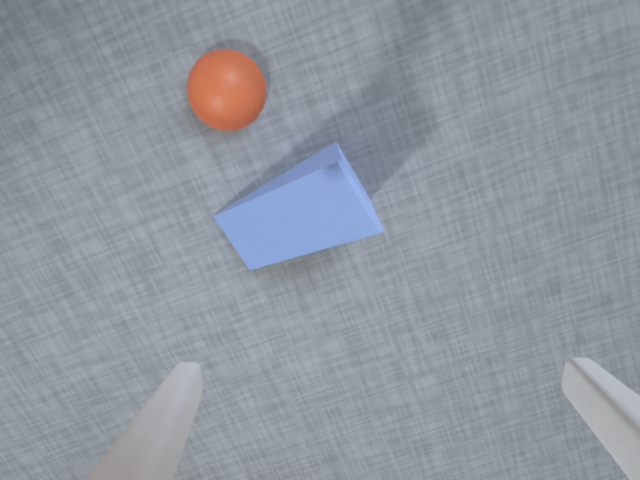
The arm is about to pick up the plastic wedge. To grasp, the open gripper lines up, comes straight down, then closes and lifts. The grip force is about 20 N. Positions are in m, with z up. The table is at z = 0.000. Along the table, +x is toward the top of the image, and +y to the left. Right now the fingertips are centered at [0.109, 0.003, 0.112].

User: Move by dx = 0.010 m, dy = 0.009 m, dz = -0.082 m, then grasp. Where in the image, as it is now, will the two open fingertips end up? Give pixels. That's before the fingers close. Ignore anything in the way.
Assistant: [220, 242] and [451, 240]

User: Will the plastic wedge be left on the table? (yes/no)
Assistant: yes
